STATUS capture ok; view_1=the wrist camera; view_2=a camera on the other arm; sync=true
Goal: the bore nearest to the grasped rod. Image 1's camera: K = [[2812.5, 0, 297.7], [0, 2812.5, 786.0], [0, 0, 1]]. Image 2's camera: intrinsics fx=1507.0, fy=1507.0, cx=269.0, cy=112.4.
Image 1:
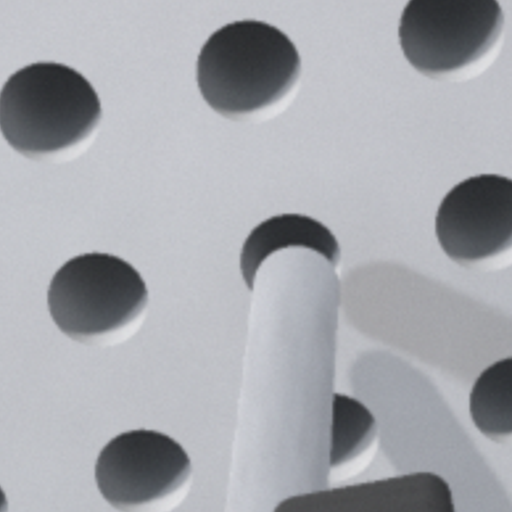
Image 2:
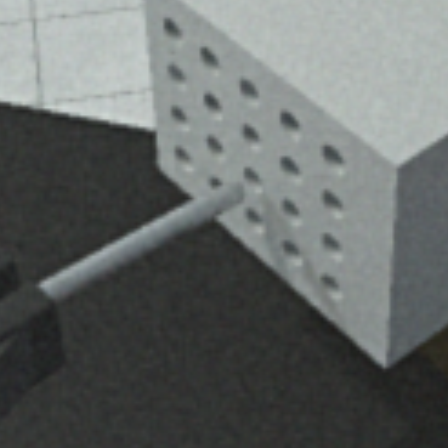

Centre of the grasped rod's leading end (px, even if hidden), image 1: (296, 282)
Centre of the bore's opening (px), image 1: (290, 261)
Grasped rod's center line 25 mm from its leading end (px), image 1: (279, 483)
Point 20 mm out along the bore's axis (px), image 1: (293, 418)
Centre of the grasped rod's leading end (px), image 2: (240, 189)
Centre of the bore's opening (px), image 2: (252, 180)
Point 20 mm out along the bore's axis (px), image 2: (167, 232)
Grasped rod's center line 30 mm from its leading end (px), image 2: (103, 264)
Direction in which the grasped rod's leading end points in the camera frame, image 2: [0.79, -0.41, 0.46]
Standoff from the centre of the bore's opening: 3 mm
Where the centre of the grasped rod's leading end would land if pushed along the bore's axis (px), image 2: (253, 180)
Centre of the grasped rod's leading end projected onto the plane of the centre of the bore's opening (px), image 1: (296, 259)

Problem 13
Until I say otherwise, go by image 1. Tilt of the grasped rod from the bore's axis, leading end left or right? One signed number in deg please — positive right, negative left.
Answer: 2

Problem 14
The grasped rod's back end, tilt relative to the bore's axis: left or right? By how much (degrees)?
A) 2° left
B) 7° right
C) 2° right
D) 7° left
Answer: A

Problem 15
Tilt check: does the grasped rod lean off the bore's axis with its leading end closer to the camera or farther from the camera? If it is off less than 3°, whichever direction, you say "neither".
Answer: neither
